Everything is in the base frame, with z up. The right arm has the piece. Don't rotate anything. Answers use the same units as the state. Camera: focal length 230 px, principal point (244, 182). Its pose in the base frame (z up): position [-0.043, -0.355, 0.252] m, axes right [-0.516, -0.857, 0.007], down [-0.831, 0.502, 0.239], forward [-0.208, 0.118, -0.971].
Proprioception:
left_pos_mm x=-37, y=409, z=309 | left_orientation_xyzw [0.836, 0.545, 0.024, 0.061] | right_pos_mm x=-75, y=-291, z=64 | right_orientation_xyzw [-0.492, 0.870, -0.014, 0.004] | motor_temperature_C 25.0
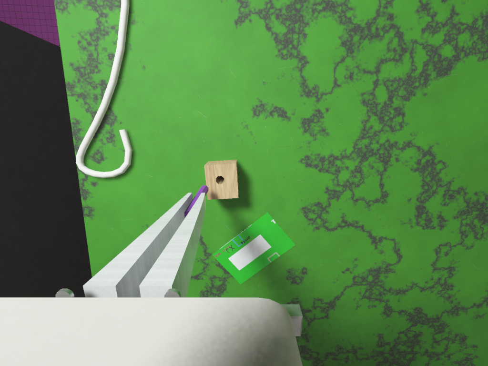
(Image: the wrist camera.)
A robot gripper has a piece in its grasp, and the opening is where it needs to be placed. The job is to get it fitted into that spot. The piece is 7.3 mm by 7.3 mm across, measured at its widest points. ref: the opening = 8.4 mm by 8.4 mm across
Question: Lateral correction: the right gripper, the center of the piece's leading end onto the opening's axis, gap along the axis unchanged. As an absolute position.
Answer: x=-77, y=-306, z=64
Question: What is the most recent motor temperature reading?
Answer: 25.0 C
